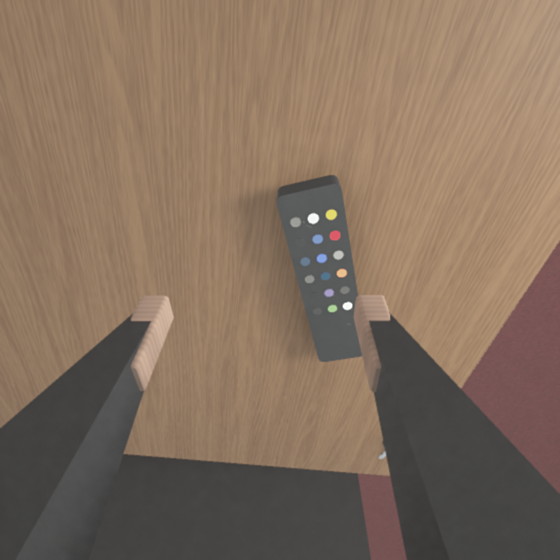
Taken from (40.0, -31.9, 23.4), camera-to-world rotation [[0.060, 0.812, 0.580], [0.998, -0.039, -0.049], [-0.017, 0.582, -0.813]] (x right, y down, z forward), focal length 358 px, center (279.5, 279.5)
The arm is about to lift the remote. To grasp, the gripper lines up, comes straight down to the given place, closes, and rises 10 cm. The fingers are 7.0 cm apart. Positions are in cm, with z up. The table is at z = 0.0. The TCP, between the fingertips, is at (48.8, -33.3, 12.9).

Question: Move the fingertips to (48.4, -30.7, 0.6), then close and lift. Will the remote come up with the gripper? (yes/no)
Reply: no
